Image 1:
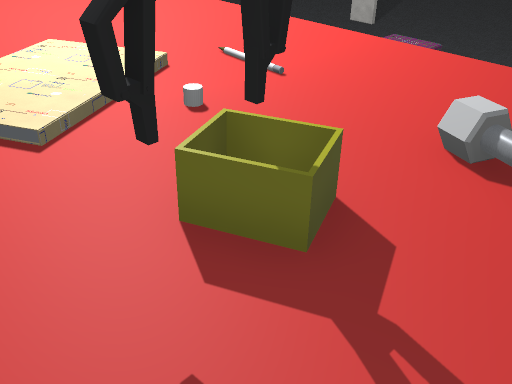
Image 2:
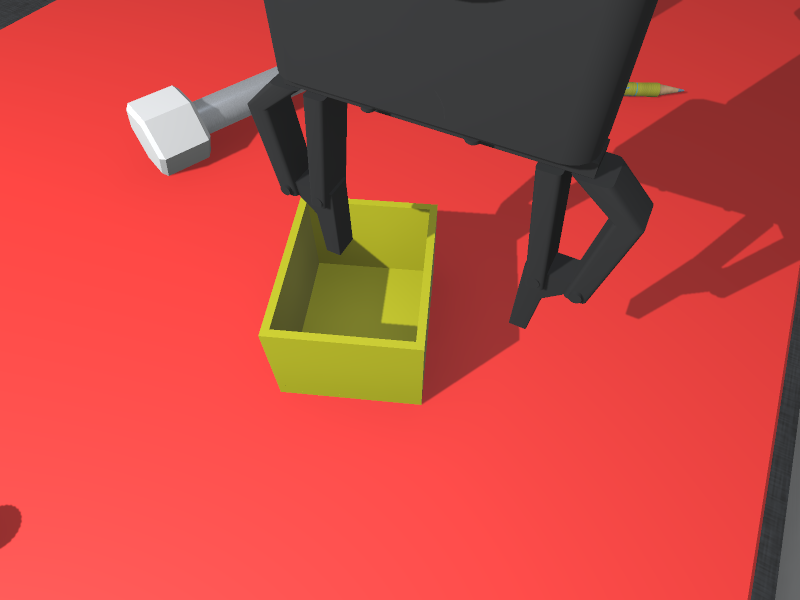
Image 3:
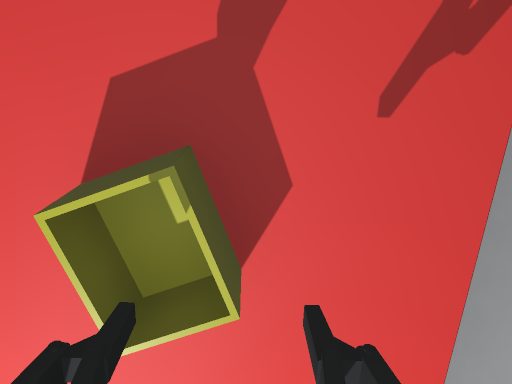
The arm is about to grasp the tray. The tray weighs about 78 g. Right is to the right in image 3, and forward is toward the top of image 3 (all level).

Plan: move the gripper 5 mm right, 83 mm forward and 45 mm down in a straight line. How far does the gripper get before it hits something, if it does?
About 55 mm
